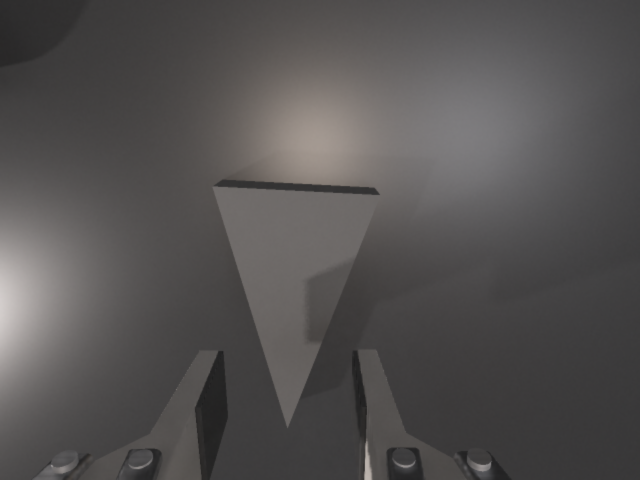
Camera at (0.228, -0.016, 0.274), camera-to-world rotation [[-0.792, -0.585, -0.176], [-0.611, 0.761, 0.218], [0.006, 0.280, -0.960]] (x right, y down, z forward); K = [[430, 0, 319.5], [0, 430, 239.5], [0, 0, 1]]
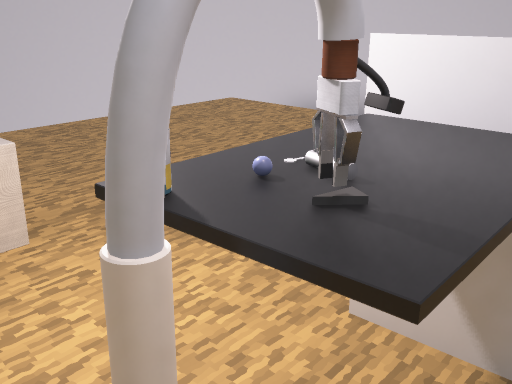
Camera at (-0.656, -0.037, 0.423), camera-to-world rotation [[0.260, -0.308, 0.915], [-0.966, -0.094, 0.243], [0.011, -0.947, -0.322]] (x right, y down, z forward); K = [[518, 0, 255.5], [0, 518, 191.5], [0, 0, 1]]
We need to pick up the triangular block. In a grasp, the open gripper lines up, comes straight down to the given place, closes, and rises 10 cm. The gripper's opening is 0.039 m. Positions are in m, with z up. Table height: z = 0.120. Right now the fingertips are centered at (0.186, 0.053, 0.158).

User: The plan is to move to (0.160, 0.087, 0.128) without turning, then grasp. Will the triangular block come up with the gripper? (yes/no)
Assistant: yes

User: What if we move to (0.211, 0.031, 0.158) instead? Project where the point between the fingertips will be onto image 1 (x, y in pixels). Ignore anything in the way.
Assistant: (264, 286)

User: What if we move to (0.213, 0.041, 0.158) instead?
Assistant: (240, 306)

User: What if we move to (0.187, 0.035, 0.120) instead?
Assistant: (320, 292)

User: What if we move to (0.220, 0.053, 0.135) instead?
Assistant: (214, 292)

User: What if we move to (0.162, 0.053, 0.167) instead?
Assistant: (351, 443)

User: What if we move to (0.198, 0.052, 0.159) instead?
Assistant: (260, 362)

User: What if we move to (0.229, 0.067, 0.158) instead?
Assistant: (146, 342)
